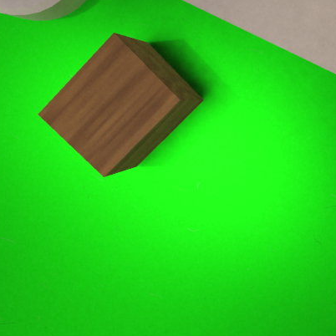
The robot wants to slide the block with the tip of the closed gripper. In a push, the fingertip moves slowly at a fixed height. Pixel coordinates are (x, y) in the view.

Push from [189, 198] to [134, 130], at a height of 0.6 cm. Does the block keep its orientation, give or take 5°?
No
